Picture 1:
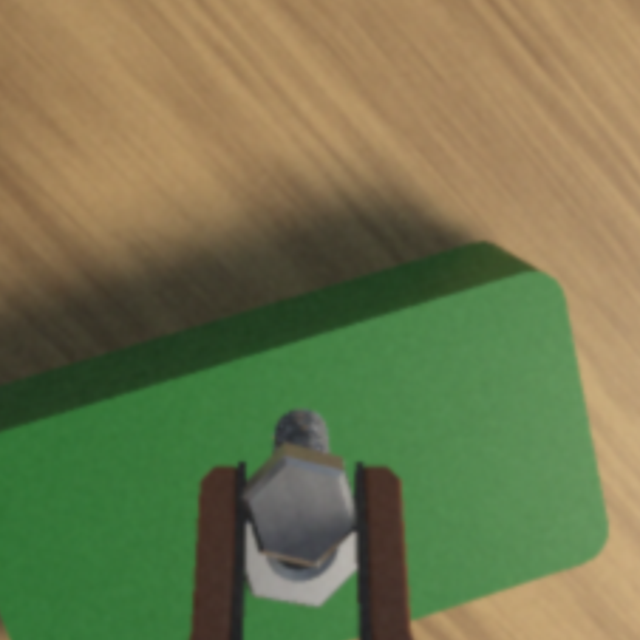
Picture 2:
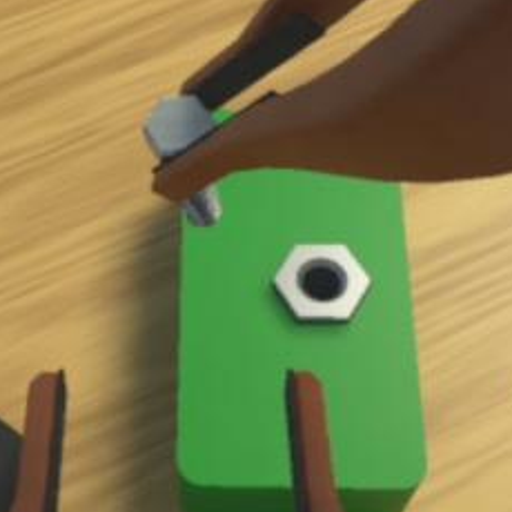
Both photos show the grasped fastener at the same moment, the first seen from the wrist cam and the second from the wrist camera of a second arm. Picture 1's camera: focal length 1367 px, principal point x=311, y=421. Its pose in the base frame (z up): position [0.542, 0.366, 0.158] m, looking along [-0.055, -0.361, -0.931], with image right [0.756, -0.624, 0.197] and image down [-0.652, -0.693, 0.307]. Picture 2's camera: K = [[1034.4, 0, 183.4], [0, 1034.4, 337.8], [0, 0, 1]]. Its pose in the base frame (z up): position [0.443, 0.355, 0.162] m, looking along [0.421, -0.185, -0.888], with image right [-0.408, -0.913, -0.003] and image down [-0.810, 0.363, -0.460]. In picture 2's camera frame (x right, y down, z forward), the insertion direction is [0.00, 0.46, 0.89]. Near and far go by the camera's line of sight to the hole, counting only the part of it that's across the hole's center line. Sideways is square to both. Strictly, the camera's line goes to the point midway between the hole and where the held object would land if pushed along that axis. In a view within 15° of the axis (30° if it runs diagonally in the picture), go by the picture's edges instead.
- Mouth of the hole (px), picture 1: x=302, y=547
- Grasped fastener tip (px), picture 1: x=300, y=434
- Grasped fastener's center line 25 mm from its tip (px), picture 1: x=301, y=499
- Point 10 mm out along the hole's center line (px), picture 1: x=317, y=579
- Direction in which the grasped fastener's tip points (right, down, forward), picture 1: [-0.01, -0.23, 0.97]
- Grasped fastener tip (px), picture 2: x=203, y=212
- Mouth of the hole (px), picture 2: x=322, y=279
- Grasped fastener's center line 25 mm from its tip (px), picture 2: x=183, y=139
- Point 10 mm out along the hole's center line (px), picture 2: x=328, y=250
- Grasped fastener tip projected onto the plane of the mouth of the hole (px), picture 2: x=202, y=269
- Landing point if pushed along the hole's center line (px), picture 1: x=272, y=386

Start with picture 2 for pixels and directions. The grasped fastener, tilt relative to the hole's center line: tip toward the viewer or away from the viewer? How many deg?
Away, 10°

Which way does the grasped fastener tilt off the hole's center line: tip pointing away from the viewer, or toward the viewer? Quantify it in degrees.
Away, 10°

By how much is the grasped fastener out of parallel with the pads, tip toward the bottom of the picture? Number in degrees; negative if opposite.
0

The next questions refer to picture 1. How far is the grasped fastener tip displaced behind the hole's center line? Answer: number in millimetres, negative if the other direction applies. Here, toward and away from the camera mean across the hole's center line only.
-21.0

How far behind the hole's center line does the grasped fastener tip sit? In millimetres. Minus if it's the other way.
-21.0
